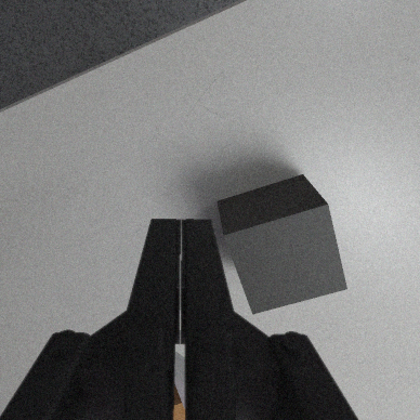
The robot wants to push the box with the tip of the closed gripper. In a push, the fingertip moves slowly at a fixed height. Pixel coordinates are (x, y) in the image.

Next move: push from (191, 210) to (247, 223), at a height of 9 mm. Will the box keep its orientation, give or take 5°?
No
